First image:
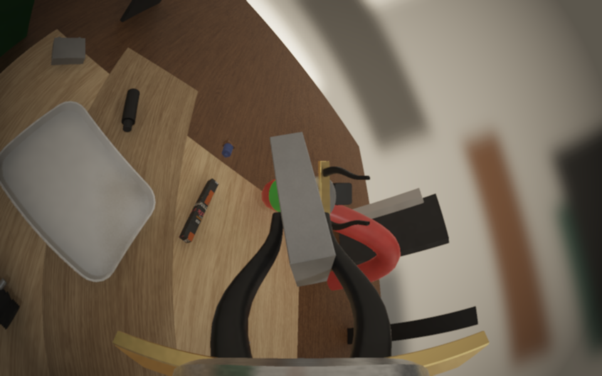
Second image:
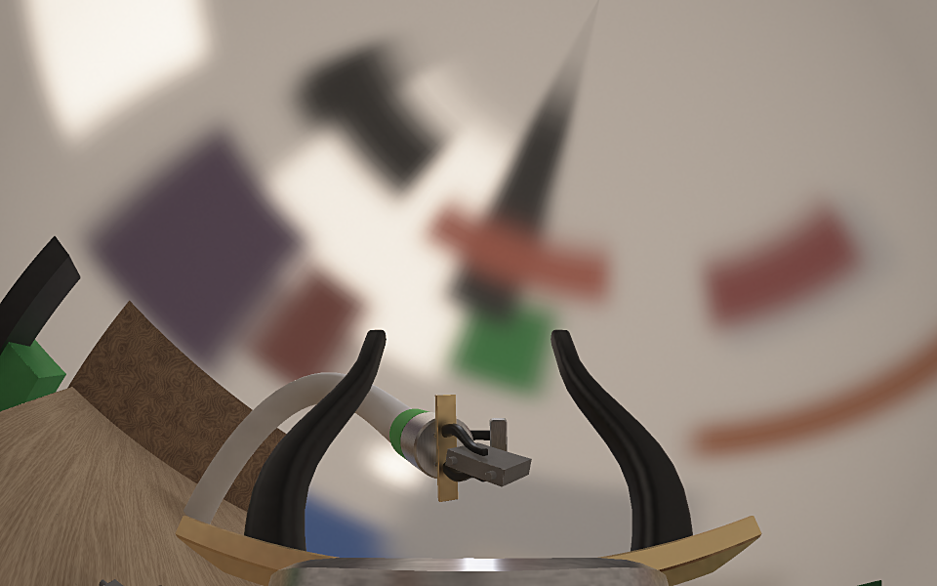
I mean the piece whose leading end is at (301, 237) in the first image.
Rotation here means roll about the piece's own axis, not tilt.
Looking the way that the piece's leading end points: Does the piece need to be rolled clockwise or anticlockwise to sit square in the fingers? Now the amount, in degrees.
clockwise, 11°
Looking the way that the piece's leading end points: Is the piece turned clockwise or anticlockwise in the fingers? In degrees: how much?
anticlockwise, 11°
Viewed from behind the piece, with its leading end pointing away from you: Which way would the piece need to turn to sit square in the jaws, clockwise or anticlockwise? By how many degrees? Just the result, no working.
clockwise, 11°
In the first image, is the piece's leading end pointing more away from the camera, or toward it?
away
